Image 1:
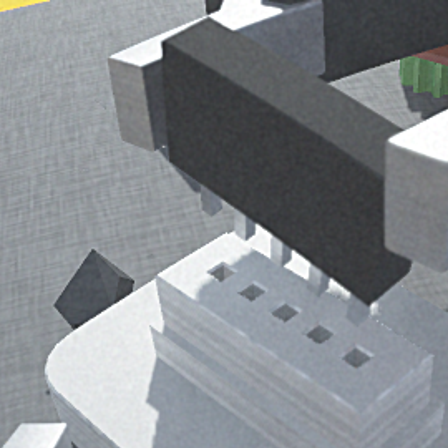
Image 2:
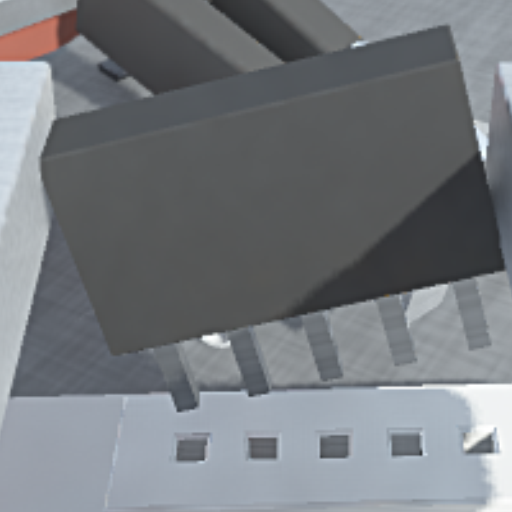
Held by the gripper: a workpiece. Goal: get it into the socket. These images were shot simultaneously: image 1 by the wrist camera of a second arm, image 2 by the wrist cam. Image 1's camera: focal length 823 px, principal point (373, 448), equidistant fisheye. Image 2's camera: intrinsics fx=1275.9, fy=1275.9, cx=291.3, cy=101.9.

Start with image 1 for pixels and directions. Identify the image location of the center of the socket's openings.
(284, 310)
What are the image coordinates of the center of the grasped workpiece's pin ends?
(280, 260)
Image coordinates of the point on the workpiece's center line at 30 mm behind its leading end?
(289, 114)
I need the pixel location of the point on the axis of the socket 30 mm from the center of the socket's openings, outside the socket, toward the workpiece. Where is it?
(275, 154)
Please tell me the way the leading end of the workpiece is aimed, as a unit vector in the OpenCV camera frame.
[-0.12, 0.46, 0.88]
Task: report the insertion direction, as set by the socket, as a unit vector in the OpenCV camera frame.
[-0.03, 0.63, 0.77]
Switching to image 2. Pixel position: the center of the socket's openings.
(334, 443)
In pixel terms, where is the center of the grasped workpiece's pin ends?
(332, 372)
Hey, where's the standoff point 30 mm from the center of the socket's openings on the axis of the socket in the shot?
(322, 225)
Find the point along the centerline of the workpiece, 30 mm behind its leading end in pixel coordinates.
(256, 130)
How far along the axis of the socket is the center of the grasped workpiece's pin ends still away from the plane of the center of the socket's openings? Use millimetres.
10 mm
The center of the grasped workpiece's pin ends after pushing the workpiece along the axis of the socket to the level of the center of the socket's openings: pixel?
(335, 443)
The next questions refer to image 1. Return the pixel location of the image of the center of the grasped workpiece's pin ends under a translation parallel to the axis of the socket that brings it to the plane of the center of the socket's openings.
(284, 310)
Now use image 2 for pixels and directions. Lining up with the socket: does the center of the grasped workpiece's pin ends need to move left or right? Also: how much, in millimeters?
0 mm
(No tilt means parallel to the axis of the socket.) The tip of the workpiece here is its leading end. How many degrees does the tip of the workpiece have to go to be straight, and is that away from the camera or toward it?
6°, away from the camera
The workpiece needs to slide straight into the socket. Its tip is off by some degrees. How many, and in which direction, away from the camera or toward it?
6 degrees, toward the camera.
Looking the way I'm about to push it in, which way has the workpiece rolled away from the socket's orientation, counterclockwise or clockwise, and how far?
Counterclockwise, 2°.
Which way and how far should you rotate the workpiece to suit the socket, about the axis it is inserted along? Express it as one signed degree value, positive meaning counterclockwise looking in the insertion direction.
-2°
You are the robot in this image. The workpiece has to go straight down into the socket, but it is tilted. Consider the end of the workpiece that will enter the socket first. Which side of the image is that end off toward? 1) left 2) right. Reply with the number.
2
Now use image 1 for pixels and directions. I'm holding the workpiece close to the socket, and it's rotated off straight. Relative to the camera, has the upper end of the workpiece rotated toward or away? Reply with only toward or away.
toward
